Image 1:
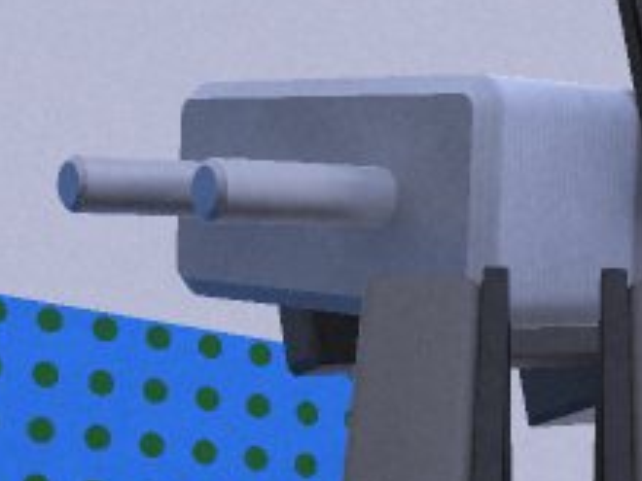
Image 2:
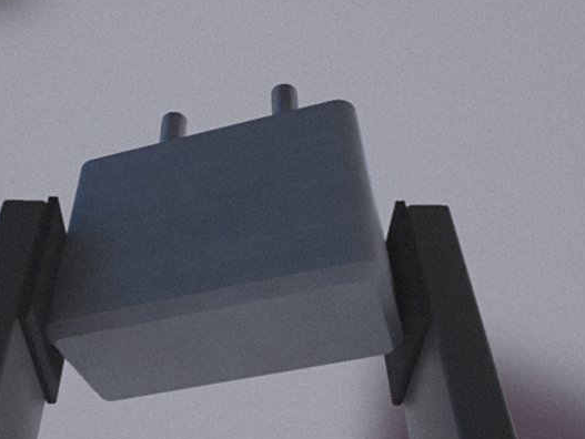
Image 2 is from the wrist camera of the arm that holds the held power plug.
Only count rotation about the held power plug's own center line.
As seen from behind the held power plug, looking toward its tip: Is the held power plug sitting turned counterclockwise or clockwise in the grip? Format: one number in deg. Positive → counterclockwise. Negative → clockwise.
19
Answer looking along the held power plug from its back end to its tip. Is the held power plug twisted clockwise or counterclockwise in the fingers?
Counterclockwise
